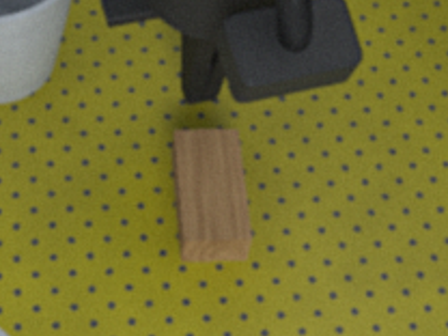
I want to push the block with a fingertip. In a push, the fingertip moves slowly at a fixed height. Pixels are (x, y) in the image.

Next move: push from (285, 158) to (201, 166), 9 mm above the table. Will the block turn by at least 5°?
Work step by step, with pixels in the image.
In the image, it goes mostly left.
The center of mass is at (210, 194).
The push's line passes above the center of mass.
Pushing left, above the center of mass, turns it counterclockwise.
Answer: Yes
